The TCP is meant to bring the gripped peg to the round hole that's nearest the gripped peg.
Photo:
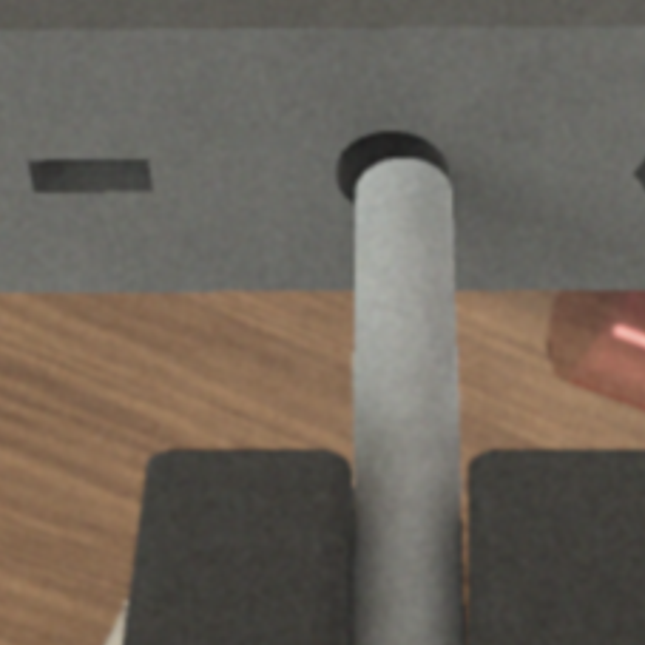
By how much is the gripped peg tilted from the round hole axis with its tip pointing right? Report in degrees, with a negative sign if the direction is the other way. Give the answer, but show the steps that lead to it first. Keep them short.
Tip at (403,193)
30 mm back along its center line: (408,610)
If it were straight, that would be at (391,601)
The difference has a component of 17.5 px right
At about 20.06 px/mm, that's 17.5 / 20.06 = 0.9 mm
Its rear end leans asin(0.9 / 30) = 2° that way, so its tip points left
Answer: -2
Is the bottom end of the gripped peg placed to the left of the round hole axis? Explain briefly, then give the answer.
Tip at (403,193), round hole at (392,174)
Gap along the axis ≈ 1.7 mm
Pushed straight in, it lands at (404,174)
Its miss has a component of 12.0 px right
Scale that way ≈ 16.73 px/mm
Offset = 12.0 / 16.73 = 0.7 mm
Answer: no
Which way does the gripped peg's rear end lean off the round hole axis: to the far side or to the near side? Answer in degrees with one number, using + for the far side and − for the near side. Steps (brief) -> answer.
If it were straight, the gripped peg would be seen about 42° from end-on
It's seen about 44° from end-on
Its rear end leans 44 - 42 = 2° to the far side, so its tip points to the near side
Answer: +2
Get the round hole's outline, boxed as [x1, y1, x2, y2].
[335, 131, 449, 216]
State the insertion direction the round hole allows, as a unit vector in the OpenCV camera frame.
[0.00, -0.73, 0.68]
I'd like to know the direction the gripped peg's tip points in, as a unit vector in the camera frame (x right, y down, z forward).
[-0.03, -0.75, 0.66]
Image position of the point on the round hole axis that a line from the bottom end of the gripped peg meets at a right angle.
(391,194)
